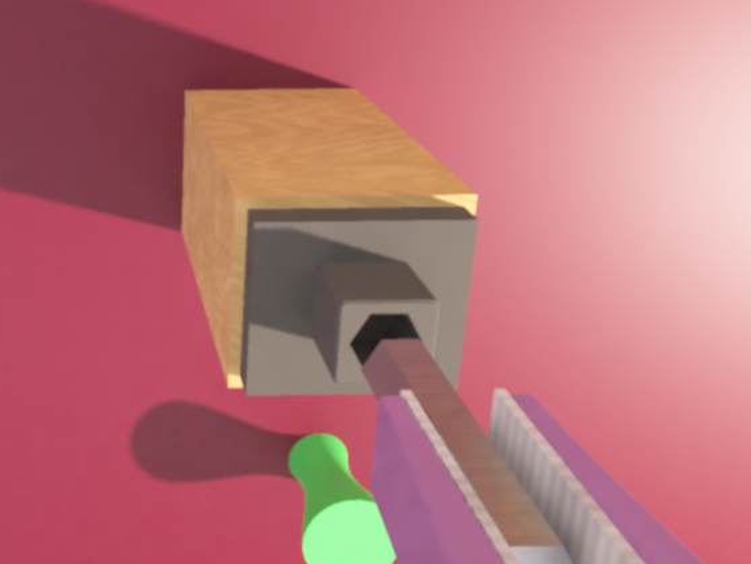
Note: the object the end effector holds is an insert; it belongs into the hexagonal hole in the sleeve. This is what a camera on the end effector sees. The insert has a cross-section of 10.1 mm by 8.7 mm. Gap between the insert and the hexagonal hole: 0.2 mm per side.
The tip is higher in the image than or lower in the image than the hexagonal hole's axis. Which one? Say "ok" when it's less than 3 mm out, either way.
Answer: ok
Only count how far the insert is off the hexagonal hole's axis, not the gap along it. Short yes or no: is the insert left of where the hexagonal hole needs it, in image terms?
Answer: Yes
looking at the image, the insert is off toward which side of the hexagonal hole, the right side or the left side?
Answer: the left side
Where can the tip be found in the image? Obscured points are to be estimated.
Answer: (397, 369)
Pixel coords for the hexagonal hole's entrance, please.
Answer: (386, 343)
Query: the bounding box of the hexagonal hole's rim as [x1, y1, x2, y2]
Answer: [351, 313, 421, 372]
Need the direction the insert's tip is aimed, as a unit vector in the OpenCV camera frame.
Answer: [-0.01, -0.39, 0.92]
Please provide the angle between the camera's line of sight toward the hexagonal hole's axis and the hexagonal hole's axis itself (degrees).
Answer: 27
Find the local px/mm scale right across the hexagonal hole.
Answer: 7.0
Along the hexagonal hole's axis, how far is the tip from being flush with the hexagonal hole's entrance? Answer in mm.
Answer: 10.1 mm
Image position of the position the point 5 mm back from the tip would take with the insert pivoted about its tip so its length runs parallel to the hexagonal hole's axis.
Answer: (407, 384)
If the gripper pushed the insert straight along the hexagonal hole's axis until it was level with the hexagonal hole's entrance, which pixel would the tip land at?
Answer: (379, 340)
